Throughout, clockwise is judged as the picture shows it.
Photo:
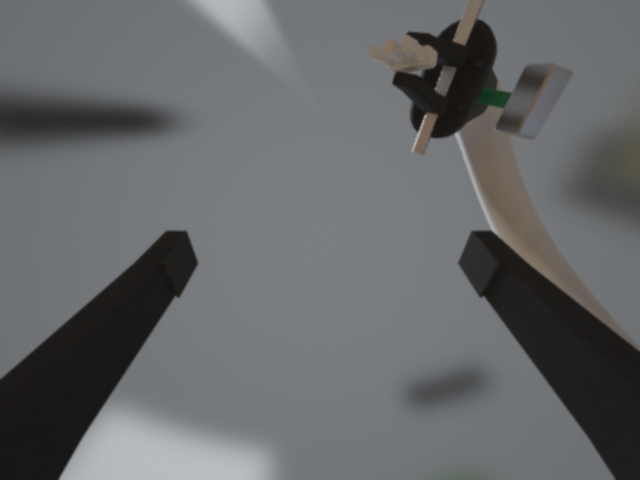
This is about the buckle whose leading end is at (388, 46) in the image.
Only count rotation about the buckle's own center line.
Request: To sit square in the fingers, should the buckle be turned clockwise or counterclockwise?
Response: Clockwise
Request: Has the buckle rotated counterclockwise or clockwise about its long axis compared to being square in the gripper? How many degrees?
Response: Counterclockwise, 16°
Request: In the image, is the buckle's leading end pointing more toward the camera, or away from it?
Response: Toward
